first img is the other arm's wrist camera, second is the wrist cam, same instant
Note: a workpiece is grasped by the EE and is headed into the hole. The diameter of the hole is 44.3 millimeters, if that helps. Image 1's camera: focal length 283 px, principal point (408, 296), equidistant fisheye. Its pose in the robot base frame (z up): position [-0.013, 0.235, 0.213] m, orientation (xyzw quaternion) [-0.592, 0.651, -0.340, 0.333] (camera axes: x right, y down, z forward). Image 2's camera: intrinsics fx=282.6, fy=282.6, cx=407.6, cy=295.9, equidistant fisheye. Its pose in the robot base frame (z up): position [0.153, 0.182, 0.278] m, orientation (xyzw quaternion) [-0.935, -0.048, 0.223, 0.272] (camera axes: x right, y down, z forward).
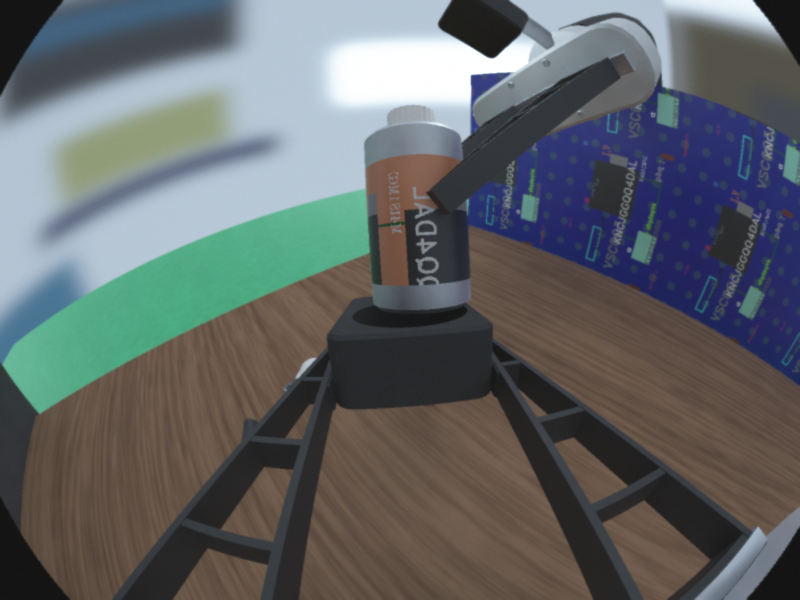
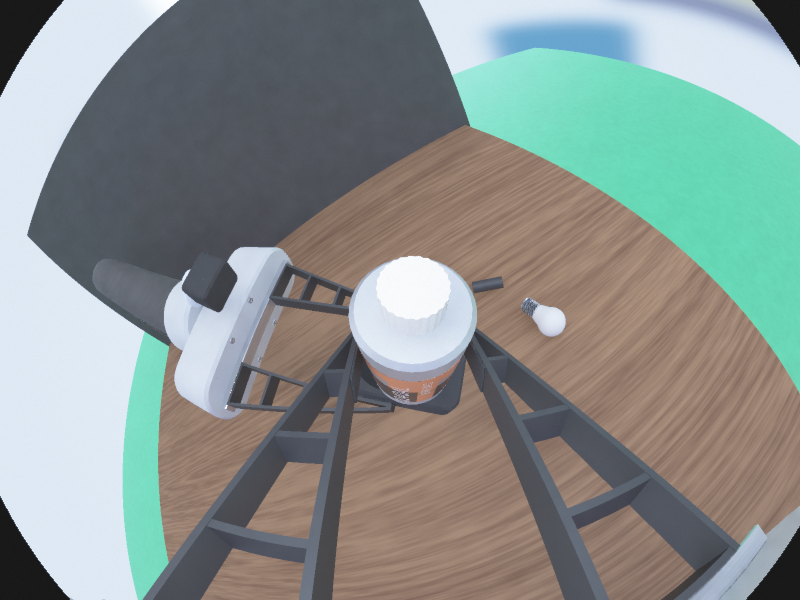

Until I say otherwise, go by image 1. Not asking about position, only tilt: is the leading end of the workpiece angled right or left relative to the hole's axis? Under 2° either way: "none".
none

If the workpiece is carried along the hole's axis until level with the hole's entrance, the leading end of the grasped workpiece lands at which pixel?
(422, 303)

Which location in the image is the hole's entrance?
(409, 311)

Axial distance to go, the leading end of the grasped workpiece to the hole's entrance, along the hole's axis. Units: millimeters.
0.2 mm

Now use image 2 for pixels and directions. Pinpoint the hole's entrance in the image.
(392, 352)

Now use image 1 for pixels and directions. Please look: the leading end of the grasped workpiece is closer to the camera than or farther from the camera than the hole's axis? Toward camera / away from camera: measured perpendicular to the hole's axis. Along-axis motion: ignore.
farther

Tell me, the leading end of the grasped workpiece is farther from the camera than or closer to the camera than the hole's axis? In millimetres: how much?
12.8 mm farther

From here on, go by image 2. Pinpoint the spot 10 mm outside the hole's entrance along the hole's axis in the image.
(391, 346)

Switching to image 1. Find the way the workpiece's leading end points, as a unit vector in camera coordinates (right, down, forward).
[0.06, 0.98, 0.17]

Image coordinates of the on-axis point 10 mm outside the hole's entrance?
(408, 285)

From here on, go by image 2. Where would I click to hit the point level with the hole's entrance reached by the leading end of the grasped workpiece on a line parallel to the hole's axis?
(411, 367)

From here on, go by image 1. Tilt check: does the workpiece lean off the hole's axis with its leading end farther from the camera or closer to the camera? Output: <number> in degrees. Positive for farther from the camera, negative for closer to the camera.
0

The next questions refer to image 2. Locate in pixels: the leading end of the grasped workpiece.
(411, 367)

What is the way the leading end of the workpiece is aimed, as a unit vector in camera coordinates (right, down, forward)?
[0.01, 0.50, 0.87]

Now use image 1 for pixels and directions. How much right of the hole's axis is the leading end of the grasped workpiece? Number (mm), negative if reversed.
5.3

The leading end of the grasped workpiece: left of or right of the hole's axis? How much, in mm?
5.3 mm right

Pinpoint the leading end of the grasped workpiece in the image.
(422, 303)

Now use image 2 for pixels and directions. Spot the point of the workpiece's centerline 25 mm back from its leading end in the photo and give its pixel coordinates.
(412, 353)

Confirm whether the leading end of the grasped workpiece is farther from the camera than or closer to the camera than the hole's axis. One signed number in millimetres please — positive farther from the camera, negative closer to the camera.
-9.7

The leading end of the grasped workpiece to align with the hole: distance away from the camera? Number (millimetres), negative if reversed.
9.7
